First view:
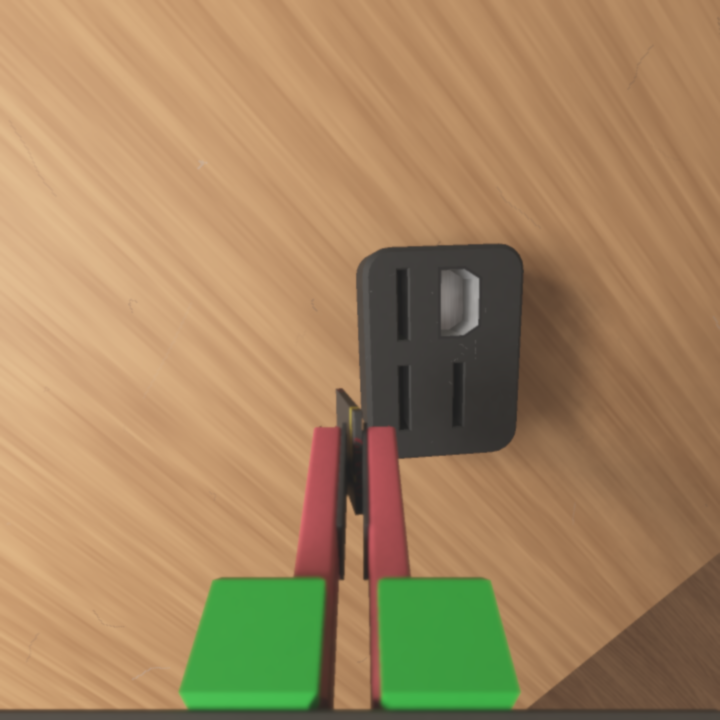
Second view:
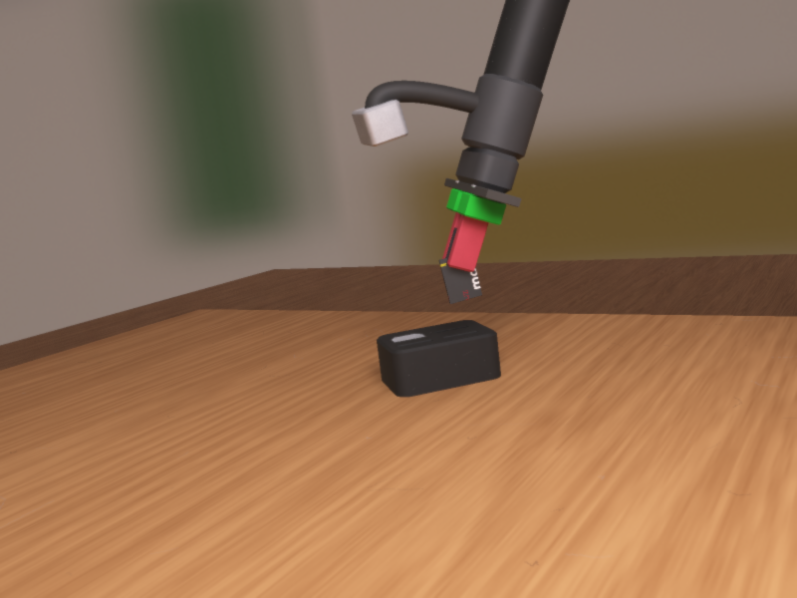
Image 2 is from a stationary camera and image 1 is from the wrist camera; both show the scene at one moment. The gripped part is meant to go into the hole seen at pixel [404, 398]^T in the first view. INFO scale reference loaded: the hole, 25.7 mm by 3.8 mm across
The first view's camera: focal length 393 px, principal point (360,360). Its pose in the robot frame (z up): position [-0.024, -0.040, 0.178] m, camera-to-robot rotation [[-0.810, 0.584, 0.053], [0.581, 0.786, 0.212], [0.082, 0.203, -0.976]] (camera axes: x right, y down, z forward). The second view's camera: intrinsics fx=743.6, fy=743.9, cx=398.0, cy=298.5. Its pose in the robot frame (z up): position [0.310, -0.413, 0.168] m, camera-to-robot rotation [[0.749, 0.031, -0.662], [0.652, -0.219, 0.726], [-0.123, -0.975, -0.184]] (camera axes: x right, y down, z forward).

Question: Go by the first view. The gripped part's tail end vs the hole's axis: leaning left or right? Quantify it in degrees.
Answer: 8 deg right
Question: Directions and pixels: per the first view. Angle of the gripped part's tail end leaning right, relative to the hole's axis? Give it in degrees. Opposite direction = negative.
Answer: 8
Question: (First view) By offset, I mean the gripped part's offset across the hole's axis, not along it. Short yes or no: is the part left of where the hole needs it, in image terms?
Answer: Yes
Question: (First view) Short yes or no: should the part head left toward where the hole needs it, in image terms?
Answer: No
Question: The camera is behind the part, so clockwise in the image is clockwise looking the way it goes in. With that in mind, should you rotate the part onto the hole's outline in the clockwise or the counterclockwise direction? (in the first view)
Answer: Rotate it in the counterclockwise direction.
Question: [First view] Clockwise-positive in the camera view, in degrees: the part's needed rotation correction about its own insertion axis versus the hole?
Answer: -2°
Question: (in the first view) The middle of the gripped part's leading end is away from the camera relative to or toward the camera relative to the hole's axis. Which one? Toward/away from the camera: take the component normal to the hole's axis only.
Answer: toward
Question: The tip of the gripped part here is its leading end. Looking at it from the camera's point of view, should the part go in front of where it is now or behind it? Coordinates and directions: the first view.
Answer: behind
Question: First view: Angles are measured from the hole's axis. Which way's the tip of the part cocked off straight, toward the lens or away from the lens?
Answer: Away
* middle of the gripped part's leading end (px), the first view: (339,427)
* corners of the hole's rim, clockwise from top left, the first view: (399,366), (409,366), (409,429), (400,430)
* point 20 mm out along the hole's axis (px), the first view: (416,416)
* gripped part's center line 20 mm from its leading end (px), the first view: (350,447)
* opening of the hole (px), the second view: (461,334)
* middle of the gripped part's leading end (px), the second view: (466,299)
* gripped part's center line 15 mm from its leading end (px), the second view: (460,279)
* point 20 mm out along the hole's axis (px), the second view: (458,308)
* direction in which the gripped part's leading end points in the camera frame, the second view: [0.25, 0.96, 0.11]
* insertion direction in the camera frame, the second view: [0.12, 0.98, 0.18]
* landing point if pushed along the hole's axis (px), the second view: (470,342)
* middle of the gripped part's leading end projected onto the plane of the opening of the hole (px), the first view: (337,397)
